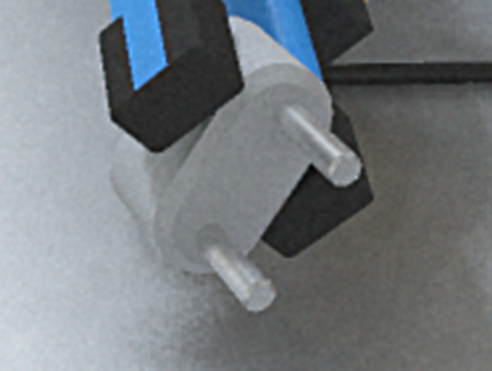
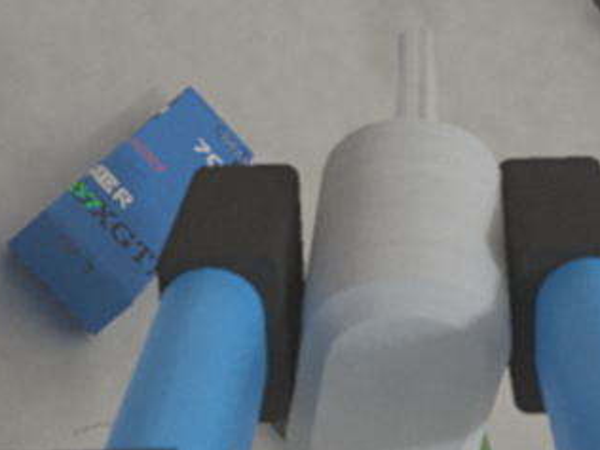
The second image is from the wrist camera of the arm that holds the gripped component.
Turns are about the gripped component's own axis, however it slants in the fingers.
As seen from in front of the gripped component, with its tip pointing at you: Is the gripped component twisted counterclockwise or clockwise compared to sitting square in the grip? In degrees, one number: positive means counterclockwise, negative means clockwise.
10
